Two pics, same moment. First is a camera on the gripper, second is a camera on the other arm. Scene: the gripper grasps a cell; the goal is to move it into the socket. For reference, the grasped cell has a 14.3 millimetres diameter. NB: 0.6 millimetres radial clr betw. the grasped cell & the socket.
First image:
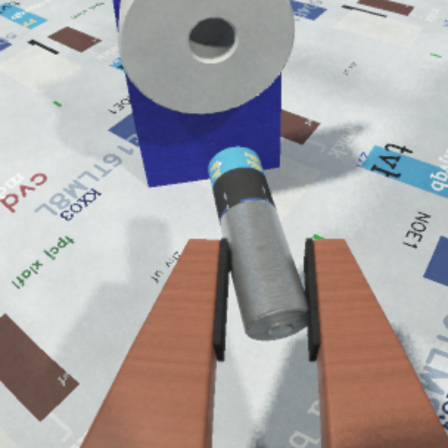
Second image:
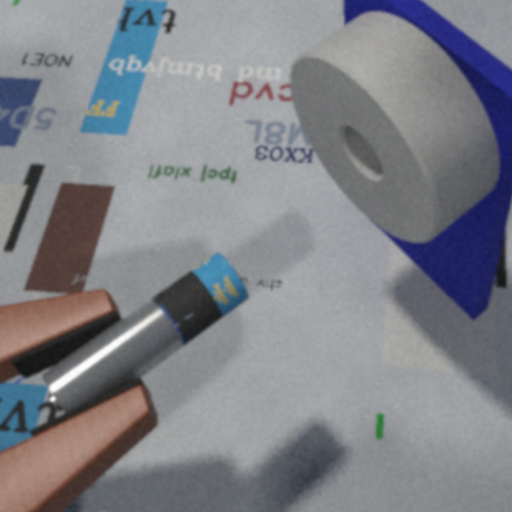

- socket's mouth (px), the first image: (212,40)
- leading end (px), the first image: (234,165)
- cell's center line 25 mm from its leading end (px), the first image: (253,235)
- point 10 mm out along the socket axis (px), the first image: (217,56)
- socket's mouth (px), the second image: (360,153)
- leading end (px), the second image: (233,275)
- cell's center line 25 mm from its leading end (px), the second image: (149,335)
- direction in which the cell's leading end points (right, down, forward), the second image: [0.76, -0.51, 0.40]
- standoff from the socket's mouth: 42 mm
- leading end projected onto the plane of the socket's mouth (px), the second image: (357,183)
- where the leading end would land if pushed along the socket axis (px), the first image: (210,81)
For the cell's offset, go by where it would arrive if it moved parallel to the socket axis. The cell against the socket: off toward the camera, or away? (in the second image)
away
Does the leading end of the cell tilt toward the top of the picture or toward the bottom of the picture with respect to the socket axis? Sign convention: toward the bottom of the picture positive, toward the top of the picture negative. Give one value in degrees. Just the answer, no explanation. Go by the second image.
+0.7
